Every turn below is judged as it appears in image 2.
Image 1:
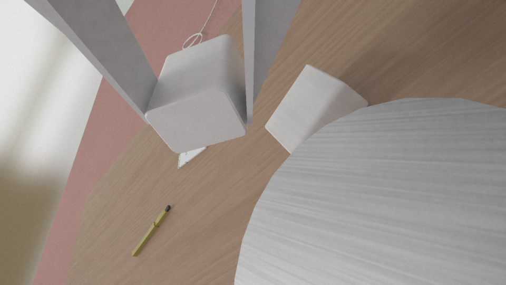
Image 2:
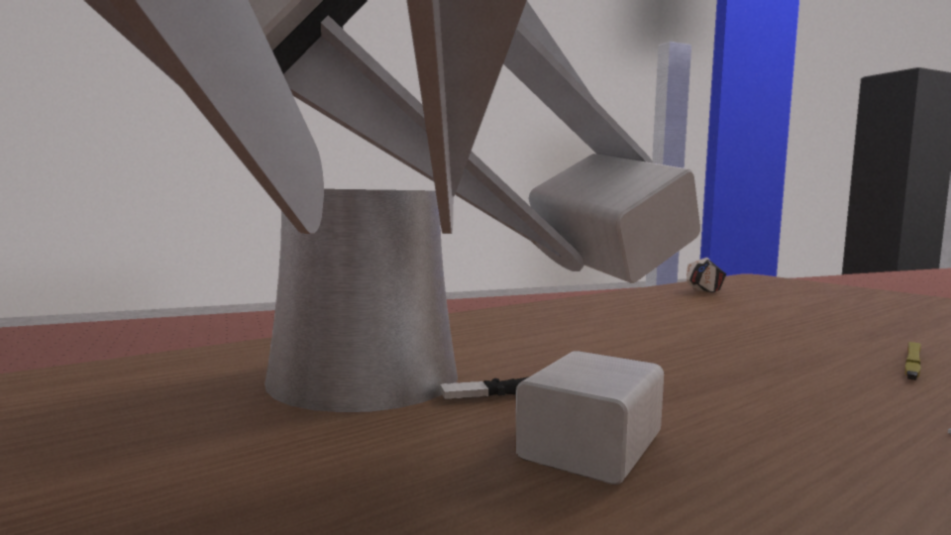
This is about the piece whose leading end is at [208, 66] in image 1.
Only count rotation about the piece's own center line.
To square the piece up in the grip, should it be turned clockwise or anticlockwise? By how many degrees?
21° anticlockwise
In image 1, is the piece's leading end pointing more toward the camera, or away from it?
Away
